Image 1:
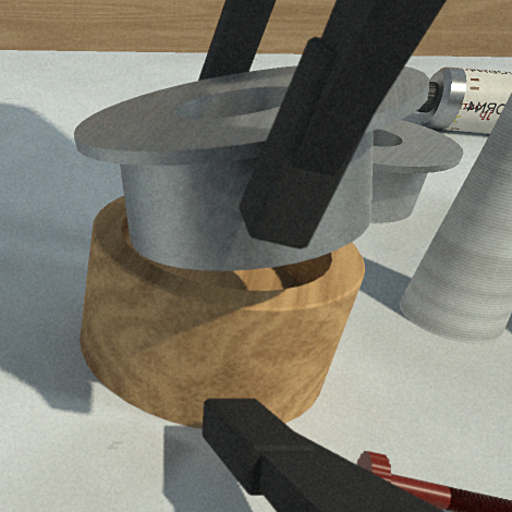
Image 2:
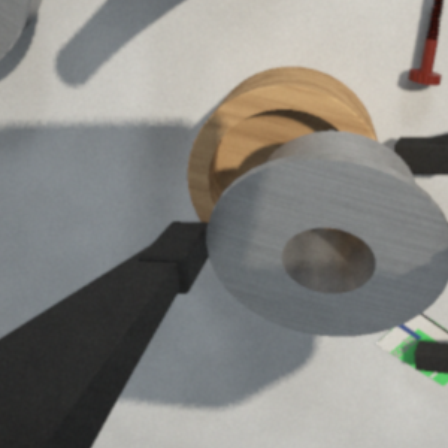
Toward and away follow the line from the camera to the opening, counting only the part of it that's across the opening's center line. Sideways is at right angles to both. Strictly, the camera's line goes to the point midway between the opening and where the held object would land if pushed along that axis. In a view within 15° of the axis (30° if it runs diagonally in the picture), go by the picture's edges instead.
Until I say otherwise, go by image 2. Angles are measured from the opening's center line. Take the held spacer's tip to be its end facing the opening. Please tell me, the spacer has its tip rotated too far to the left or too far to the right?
Too far to the right.
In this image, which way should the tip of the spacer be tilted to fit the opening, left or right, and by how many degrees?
Left, 4 degrees
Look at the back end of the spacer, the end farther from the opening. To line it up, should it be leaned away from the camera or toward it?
Toward it
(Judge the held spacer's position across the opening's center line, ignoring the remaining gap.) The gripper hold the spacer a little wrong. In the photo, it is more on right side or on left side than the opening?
Right side
